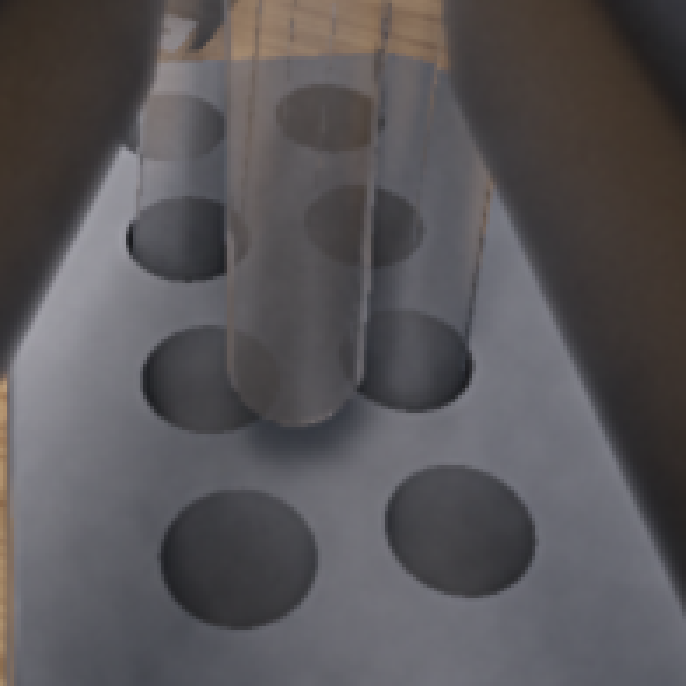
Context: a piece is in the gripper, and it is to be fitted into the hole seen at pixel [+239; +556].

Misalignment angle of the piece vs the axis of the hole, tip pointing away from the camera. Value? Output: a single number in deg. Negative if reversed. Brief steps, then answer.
If it were straight, the piece would be seen about 45° from end-on
It's seen about 37° from end-on
Its rear end leans 45 - 37 = 8° toward the camera, so its tip points away from the camera
Final answer: 8
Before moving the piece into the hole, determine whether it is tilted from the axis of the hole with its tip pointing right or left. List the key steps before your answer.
Tip at x=295, y=369
30 mm back along its center line: x=304, y=57
If it were straight, that would be at x=332, y=14
The difference has a component of 24.3 px left
At about 15.63 px/mm, that's 24.3 / 15.63 = 1.6 mm
Its rear end leans asin(1.6 / 30) = 3° that way, so its tip points right
Final answer: right
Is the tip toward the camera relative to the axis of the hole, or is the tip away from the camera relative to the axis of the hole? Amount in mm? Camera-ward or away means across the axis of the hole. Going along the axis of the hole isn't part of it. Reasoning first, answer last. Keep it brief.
Tip at x=295, y=369, hole at x=239, y=556
Gap along the axis ≈ 11.9 mm
Pushed straight in, it lands at x=283, y=492
Its miss has a component of 67.5 px away from the camera
Scale that way ≈ 11.82 px/mm
Offset = 67.5 / 11.82 = 5.7 mm
Final answer: 5.7 mm away
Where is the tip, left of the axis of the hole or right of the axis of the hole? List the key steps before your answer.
Tip at x=295, y=369, hole at x=239, y=556
Gap along the axis ≈ 11.9 mm
Pushed straight in, it lands at x=283, y=492
Its miss has a component of 37.2 px right
Scale that way ≈ 13.64 px/mm
Offset = 37.2 / 13.64 = 2.7 mm
Final answer: right
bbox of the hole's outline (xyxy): [160, 489, 318, 629]
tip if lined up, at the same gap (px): x=251, y=430
